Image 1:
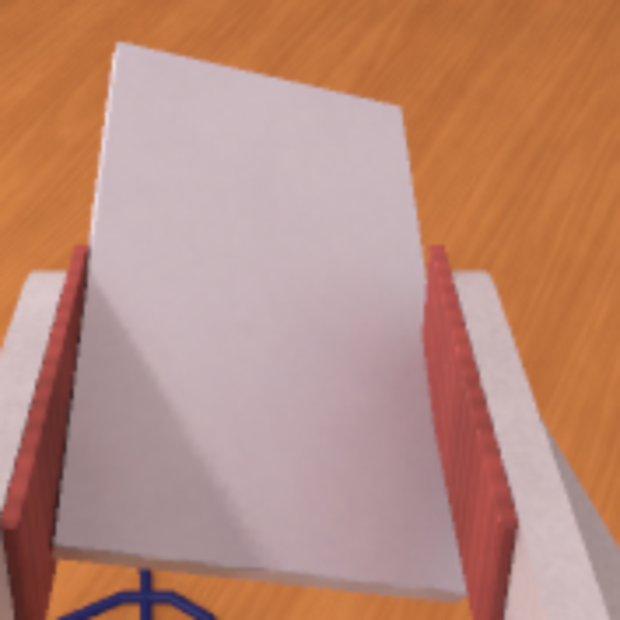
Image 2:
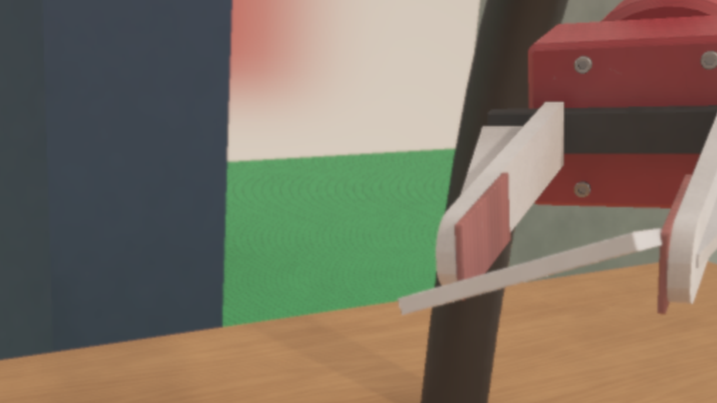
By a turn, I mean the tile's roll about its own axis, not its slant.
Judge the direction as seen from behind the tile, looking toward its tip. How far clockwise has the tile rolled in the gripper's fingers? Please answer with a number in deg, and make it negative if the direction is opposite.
19
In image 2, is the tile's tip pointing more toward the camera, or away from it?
Toward
